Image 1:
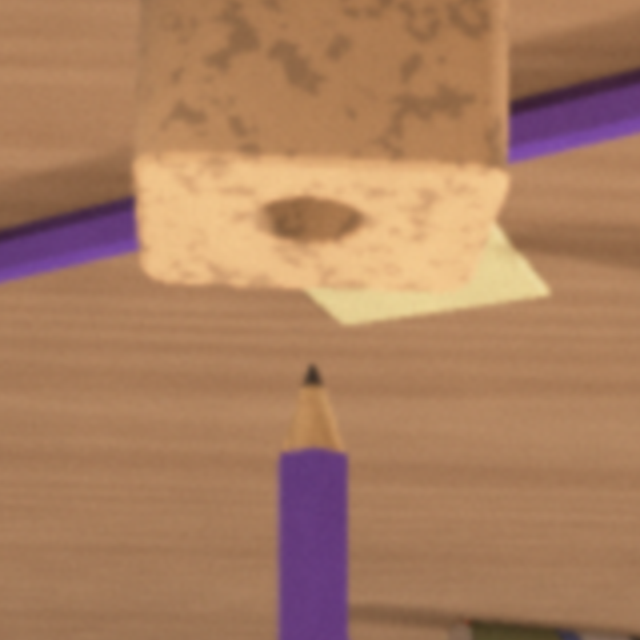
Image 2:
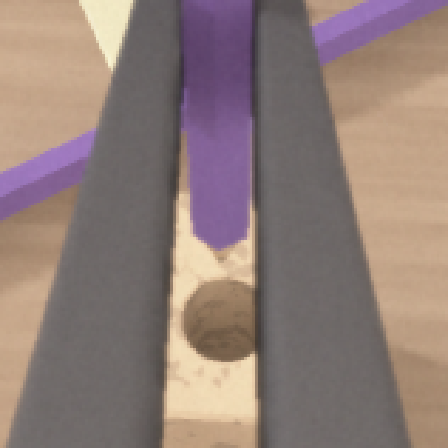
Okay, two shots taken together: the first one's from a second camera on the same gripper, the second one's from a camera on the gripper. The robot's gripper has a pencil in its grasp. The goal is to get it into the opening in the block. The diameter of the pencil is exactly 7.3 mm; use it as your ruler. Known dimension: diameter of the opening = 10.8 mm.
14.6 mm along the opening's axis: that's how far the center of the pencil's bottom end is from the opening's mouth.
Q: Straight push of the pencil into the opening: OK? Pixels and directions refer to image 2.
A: Yes. It's lined up and straight, so push it straight in.
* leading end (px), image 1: (312, 366)
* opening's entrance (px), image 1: (307, 222)
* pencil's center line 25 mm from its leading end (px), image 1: (312, 622)
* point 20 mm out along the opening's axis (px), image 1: (303, 419)
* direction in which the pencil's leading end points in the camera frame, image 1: [0.00, -0.96, 0.27]
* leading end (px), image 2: (221, 258)
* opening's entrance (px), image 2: (226, 318)
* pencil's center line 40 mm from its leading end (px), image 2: (219, 72)
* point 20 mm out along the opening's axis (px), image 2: (229, 239)
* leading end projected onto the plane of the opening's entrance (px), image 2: (219, 315)
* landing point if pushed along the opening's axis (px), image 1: (315, 224)

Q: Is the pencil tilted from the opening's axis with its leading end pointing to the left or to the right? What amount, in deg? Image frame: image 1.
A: left, 1 deg
